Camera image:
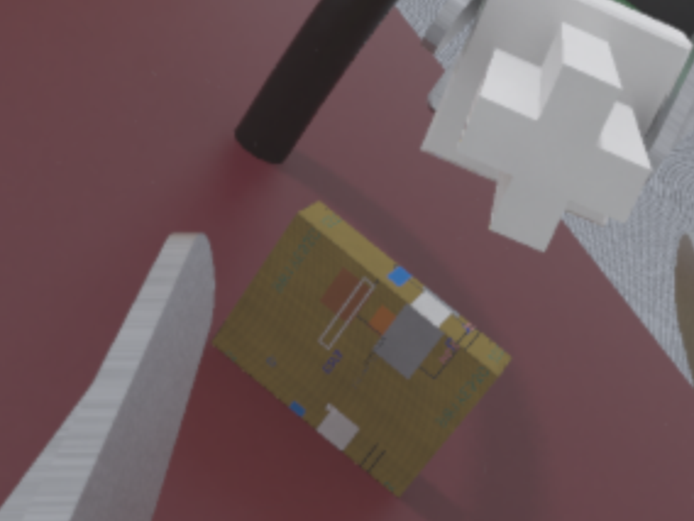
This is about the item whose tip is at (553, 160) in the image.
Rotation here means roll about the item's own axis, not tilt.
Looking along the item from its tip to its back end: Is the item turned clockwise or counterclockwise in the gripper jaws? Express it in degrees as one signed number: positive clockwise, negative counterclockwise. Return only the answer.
-12
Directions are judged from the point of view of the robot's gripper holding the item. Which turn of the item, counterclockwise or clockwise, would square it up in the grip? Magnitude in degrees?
Counterclockwise, 12 degrees
